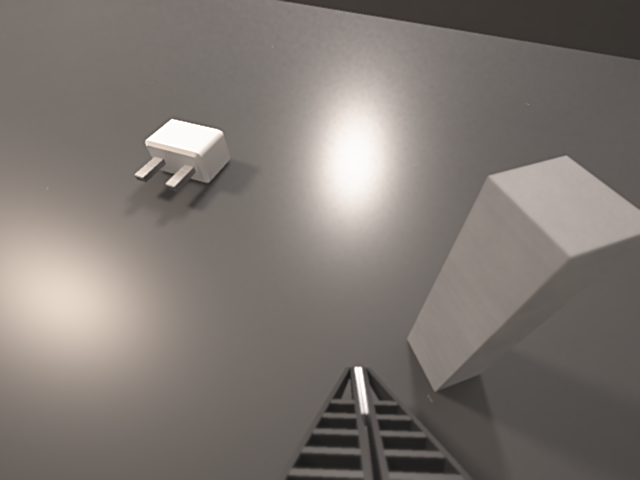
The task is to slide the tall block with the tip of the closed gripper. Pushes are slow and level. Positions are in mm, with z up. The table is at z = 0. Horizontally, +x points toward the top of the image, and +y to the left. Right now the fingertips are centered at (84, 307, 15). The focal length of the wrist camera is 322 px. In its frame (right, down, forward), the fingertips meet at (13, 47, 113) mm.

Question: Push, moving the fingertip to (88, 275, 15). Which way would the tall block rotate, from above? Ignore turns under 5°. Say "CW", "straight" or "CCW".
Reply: CCW

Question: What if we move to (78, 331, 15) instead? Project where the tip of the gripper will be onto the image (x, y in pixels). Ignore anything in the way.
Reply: (288, 390)
